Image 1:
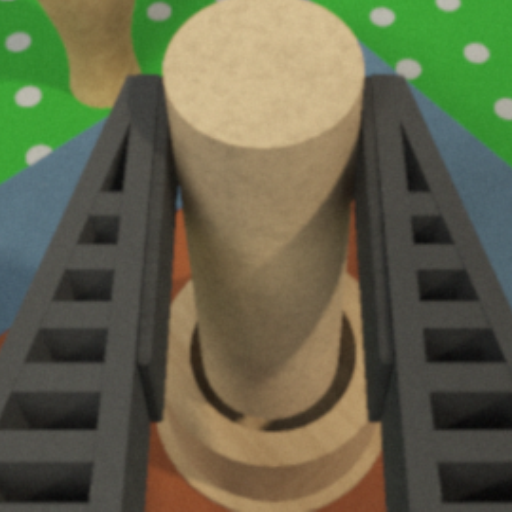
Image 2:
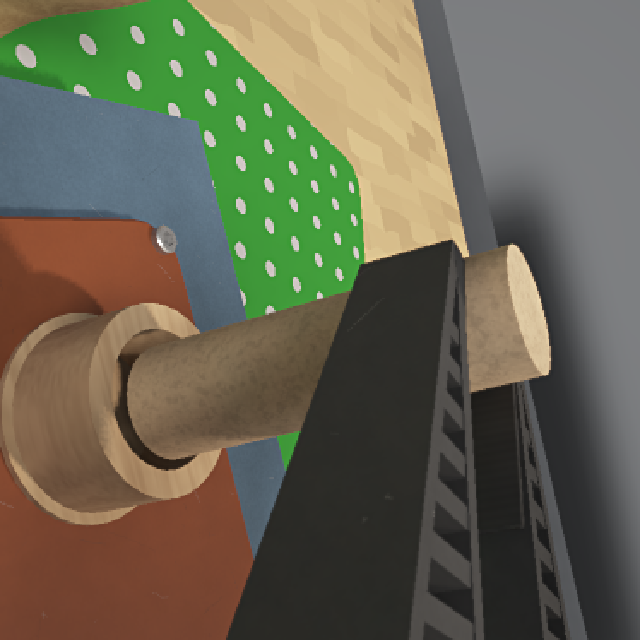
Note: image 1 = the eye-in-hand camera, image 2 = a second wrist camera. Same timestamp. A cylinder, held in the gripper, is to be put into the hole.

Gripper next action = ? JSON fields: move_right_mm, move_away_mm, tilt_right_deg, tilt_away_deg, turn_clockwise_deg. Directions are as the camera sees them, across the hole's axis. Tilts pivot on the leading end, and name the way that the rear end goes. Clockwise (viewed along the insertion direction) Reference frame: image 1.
{"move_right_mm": 0.4, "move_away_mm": 1.3, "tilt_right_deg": 1, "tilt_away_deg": 0, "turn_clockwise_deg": 0}
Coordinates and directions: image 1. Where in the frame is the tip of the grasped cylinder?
(270, 352)
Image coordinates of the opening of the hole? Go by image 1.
(273, 349)
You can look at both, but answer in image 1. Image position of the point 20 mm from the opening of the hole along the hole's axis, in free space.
(273, 288)
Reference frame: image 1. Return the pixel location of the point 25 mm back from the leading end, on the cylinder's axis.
(268, 272)
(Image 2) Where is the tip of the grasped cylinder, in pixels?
(169, 401)
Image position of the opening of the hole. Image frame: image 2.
(165, 397)
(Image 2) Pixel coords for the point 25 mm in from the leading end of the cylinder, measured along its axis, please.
(288, 370)
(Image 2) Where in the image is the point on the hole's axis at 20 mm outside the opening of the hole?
(258, 375)
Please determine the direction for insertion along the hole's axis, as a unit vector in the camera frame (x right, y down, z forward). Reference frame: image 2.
[-0.92, 0.25, 0.29]
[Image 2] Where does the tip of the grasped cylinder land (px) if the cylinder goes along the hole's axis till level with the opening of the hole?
(162, 402)
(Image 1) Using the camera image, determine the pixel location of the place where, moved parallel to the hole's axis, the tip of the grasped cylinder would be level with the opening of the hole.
(270, 356)
